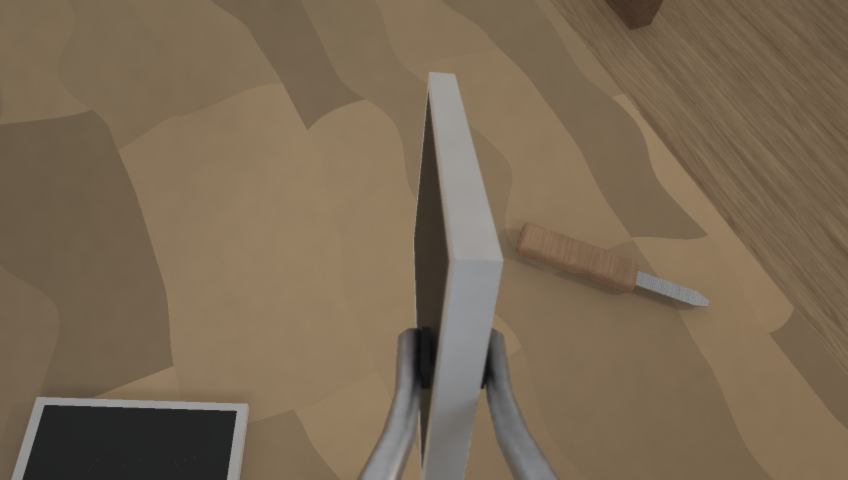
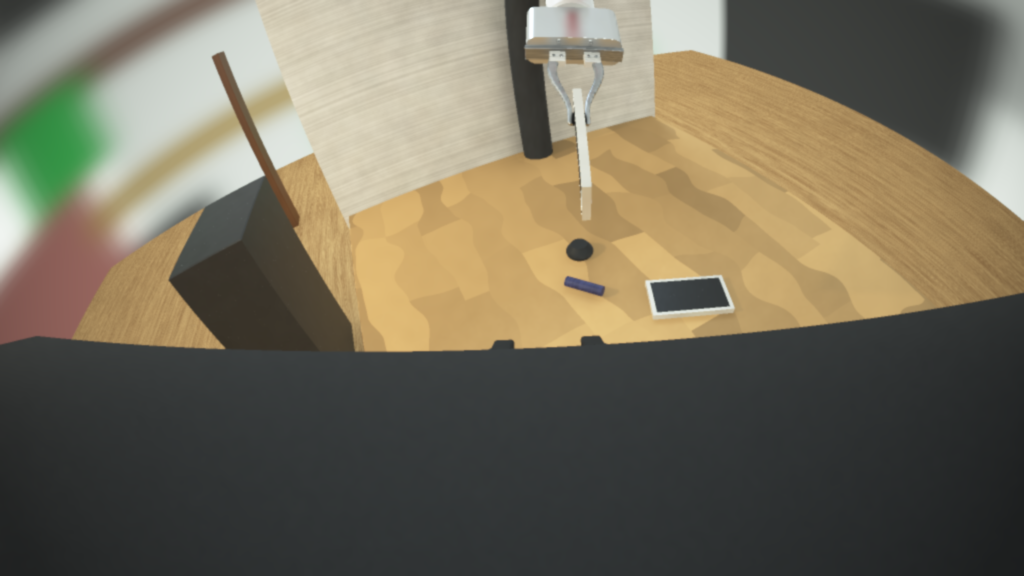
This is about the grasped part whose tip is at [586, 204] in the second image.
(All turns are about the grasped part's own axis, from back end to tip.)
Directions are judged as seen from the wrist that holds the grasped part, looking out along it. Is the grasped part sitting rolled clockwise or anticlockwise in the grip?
Clockwise
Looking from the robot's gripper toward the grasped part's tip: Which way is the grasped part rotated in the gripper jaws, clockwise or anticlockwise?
Clockwise
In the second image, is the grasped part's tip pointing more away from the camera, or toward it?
Toward
